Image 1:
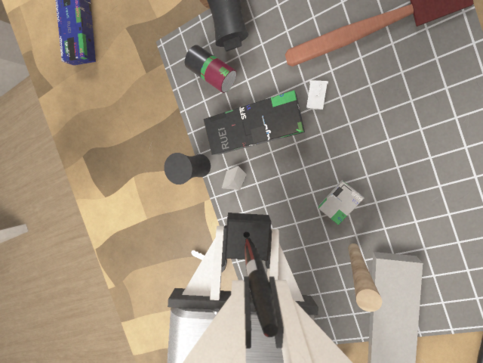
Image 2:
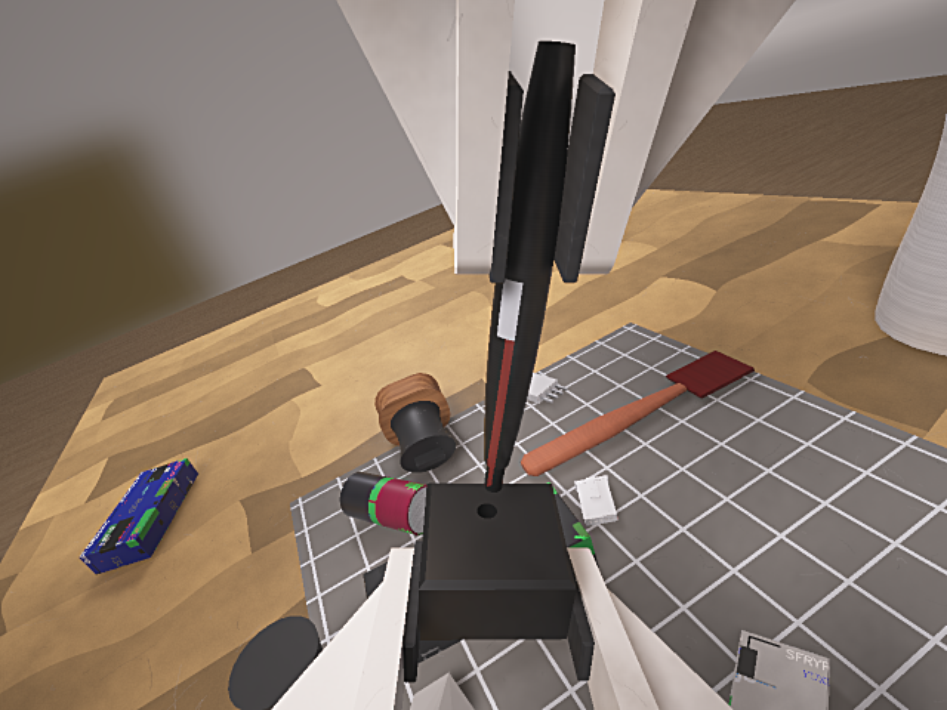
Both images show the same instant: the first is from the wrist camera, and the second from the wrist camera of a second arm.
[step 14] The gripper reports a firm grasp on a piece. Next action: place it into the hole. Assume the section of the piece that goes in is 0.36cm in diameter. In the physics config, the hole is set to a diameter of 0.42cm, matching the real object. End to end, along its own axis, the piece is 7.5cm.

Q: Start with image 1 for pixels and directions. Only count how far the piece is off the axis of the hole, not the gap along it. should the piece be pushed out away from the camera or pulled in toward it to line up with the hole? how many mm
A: pulled in toward the camera, 0.8 mm
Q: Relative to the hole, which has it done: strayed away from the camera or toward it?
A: away
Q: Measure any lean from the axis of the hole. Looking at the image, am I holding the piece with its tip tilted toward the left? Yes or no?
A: Yes
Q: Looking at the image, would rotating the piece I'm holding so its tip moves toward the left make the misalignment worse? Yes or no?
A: Yes
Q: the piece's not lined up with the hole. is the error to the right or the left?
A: to the right
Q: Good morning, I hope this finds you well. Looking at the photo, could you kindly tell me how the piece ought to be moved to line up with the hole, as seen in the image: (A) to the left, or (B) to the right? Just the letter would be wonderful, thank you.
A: A
